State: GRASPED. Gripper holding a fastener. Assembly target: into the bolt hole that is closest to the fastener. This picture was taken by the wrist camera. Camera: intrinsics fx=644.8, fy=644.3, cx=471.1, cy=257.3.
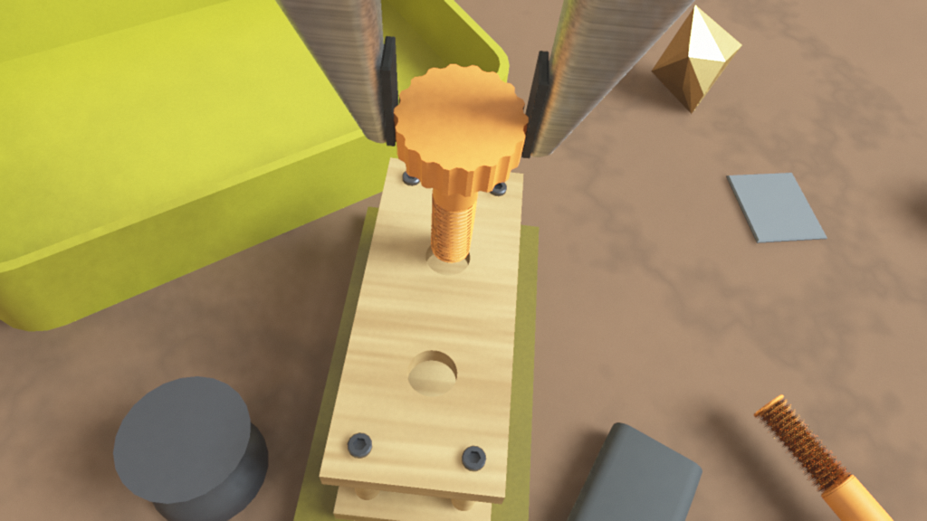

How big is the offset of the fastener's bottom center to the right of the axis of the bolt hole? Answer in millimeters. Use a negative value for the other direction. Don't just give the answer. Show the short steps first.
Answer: Bottom at [450, 246], bolt hole at [448, 256]
Gap along the axis ≈ 2.0 mm
Pushed straight in, it lands at [450, 251]
Its miss has a component of 1.6 px to the right
Scale that way ≈ 4.98 px/mm
Offset = 1.6 / 4.98 = 0.3 mm
Final answer: 0.3
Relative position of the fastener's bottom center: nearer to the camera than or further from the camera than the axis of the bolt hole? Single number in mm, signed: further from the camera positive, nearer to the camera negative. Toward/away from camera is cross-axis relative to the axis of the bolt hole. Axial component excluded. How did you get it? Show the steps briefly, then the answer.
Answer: Bottom at [450, 246], bolt hole at [448, 256]
Gap along the axis ≈ 2.0 mm
Pushed straight in, it lands at [450, 251]
Its miss has a component of 5.0 px further from the camera
Scale that way ≈ 4.06 px/mm
Offset = 5.0 / 4.06 = 1.2 mm
Final answer: 1.2
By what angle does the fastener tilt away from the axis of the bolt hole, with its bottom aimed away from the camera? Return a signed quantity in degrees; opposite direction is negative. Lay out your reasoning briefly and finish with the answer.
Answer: Bottom at [450, 246]
30 mm back along its center line: [457, 158]
If it were straight, that would be at [460, 136]
The difference has a component of 19.9 px nearer to the camera
At about 4.52 px/mm, that's 19.9 / 4.52 = 4.4 mm
Its back end leans asin(4.4 / 30) = 8° that way, so its bottom points further from the camera
Final answer: 8
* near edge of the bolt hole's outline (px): [446, 275]
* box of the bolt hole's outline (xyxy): [425, 238, 470, 275]
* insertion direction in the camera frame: [-0.08, 0.57, 0.82]
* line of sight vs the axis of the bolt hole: 35 degrees
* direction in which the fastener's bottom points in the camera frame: [-0.07, 0.45, 0.89]
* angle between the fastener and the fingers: 0 degrees
